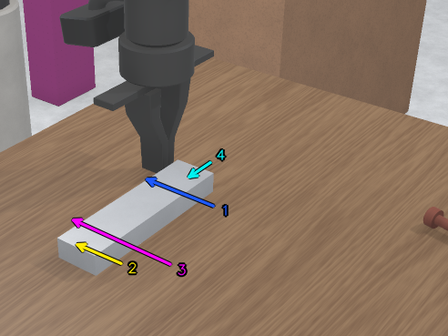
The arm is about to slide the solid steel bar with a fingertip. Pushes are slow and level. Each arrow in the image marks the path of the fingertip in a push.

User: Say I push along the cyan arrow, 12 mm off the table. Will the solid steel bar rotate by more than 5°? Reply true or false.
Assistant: false

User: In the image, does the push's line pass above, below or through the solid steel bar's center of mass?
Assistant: Through it

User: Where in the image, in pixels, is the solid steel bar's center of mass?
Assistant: [140, 213]

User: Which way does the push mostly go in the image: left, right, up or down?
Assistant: left

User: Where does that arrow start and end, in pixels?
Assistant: From [210, 162] to [189, 176]
